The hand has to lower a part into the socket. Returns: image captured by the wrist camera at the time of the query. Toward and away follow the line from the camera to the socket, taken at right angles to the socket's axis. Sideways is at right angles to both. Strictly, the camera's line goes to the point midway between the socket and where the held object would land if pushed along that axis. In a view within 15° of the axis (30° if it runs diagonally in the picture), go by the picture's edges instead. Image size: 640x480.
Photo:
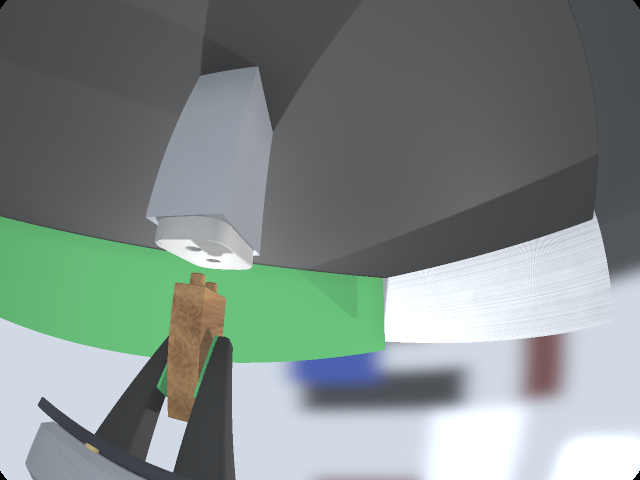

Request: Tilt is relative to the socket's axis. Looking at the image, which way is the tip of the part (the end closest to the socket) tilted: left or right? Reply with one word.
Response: right

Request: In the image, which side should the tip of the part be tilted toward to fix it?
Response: Left

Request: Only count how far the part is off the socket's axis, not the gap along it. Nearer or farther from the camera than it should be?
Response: farther

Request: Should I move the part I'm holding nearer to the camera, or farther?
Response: I should move it nearer.

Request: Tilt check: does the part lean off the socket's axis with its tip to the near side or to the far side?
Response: Far side

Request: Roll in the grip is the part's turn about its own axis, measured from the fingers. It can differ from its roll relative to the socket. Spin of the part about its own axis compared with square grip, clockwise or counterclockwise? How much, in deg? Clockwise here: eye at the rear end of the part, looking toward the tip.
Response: Clockwise, 8.7°

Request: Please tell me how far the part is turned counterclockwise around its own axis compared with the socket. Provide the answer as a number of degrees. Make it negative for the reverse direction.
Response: -8.6

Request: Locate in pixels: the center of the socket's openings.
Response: (203, 255)

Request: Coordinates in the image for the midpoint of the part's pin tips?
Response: (205, 278)

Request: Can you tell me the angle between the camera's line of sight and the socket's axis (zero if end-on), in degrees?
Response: 77.5°

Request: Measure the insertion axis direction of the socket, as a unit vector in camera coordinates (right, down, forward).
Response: [0.00, -0.95, 0.31]

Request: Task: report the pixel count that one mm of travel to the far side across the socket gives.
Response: 0.5

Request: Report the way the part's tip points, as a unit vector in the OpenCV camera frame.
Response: [0.03, -0.94, 0.35]

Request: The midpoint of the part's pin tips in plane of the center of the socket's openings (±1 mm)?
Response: No

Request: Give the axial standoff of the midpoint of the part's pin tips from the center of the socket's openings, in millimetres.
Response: 9.9 mm

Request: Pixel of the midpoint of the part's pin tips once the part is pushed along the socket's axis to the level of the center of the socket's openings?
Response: (207, 258)

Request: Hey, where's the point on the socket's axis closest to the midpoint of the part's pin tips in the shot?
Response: (201, 276)

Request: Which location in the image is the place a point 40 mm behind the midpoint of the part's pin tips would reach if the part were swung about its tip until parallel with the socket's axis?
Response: (202, 362)

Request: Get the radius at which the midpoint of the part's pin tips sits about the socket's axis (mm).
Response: 6.1 mm
